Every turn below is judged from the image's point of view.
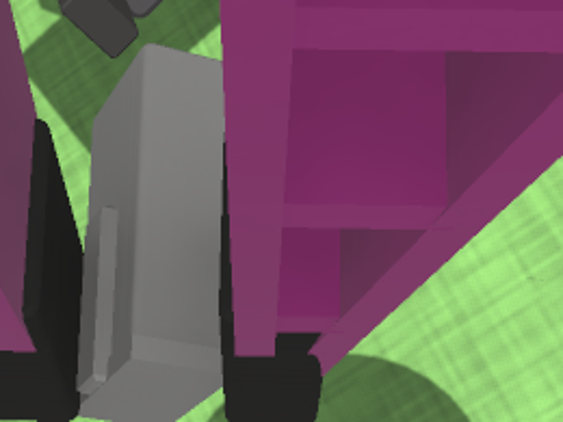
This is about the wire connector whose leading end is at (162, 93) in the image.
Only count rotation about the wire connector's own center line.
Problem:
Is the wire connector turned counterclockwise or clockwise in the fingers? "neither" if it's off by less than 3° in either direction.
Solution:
Clockwise
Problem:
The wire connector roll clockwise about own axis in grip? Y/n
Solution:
Yes
